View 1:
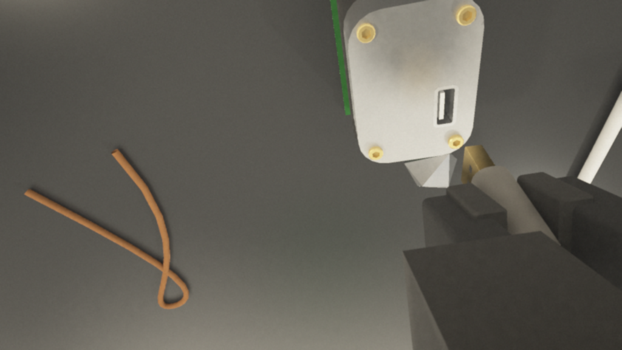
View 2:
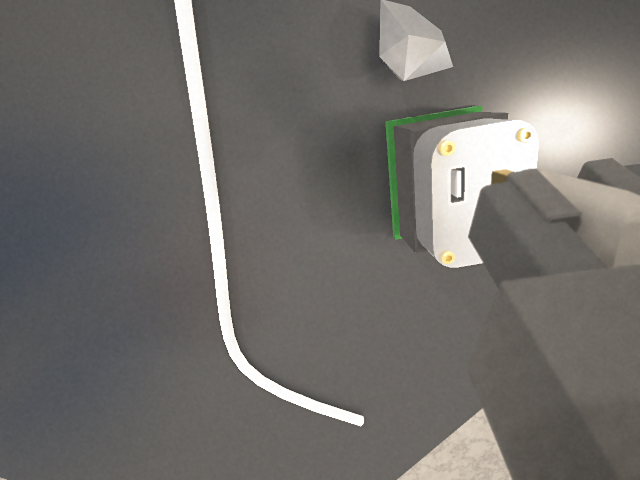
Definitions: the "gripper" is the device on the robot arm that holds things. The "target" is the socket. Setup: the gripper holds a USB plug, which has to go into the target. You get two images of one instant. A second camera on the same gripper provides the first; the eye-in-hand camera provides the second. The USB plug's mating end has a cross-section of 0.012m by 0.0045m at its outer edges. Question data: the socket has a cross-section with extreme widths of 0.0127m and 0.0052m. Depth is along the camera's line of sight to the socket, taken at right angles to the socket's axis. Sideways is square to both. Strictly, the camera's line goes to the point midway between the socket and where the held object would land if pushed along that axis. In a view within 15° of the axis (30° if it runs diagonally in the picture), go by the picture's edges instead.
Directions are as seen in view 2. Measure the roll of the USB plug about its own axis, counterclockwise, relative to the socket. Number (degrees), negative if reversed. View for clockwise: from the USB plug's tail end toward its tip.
-1

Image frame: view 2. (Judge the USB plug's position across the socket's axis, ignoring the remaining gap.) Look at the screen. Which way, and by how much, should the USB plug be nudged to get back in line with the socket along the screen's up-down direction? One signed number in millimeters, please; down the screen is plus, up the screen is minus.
+3.5 mm

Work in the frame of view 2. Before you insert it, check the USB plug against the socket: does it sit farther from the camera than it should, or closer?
Closer

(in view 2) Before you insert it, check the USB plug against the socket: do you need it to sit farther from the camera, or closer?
Farther
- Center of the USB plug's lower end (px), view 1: (470, 162)
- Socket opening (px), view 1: (445, 107)
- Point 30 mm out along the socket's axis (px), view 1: (478, 162)
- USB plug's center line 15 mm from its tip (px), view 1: (491, 199)
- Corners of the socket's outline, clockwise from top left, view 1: (437, 90), (455, 87), (452, 122), (436, 125)
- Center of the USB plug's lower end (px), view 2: (497, 189)
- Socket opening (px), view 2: (457, 185)
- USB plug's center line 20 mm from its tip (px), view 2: (544, 209)
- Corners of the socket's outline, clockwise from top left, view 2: (450, 169), (465, 166), (464, 200), (450, 203)
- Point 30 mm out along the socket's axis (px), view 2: (506, 208)
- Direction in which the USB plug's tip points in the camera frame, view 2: [-0.07, -0.38, 0.92]
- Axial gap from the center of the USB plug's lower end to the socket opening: 24.9 mm
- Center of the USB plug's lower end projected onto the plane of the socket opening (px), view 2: (457, 174)
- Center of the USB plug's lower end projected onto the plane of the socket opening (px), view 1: (445, 118)

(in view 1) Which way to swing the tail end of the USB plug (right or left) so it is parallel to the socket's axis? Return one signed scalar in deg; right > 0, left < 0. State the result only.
0
